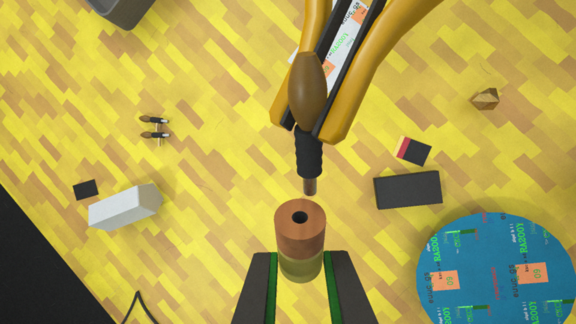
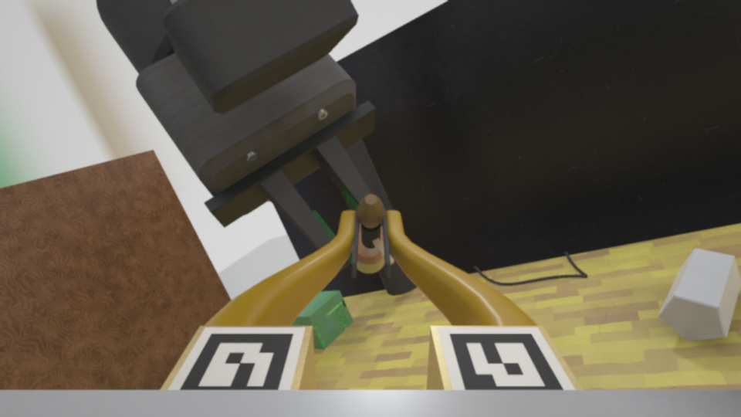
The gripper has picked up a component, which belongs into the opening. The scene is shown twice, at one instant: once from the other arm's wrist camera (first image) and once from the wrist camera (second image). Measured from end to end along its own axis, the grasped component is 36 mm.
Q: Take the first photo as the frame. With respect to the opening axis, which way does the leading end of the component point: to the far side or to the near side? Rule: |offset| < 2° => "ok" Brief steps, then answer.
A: If it were straight, the component would be seen about 47° from end-on
It's seen about 43° from end-on
Its tail end leans 47 - 43 = 4° to the near side, so its leading end points to the far side
Final answer: far side
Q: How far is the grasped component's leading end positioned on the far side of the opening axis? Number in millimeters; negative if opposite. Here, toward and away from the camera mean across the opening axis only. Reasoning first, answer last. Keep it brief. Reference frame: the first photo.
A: The first photo: leading end at [310, 191], opening at [299, 217]
The second photo: leading end at [370, 248], opening at [369, 238]
Let g be the gap along the axis, d the offset away from the first photo's camera, and s the offset to the right in the first photo
s ≈ 2.8 mm
In the first photo it looks 7.0 mm out along the axis: 0.65 g + 0.76 d - 0.03 s = 7.0
In the second photo it looks -3.7 mm out along the axis: 0.36 g - 0.77 d - 0.53 s = -3.7
Solving: g = 4.9 mm, d = 5.2 mm
Final answer: 5.2
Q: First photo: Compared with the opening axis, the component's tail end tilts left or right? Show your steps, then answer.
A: Leading end at [310, 191]
30 mm back along its center line: [307, 85]
If it were straight, that would be at [312, 82]
The difference has a component of 5.5 px left
At about 5.05 px/mm, that's 5.5 / 5.05 = 1.1 mm
Its tail end leans asin(1.1 / 30) = 2° that way, so its leading end points right
Final answer: left
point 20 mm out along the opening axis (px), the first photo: [299, 157]
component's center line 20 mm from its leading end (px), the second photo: [370, 224]
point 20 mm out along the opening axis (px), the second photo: [369, 217]
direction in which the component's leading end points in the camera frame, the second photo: [0.00, 0.49, 0.87]
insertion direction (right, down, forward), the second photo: [0.00, 0.43, 0.90]
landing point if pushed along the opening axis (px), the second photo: [370, 253]
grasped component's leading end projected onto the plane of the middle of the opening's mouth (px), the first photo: [309, 203]
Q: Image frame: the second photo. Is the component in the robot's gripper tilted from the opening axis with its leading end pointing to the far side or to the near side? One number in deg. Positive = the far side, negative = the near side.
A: -4
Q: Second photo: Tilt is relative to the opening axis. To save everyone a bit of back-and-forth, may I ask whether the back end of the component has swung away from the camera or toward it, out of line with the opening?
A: Away
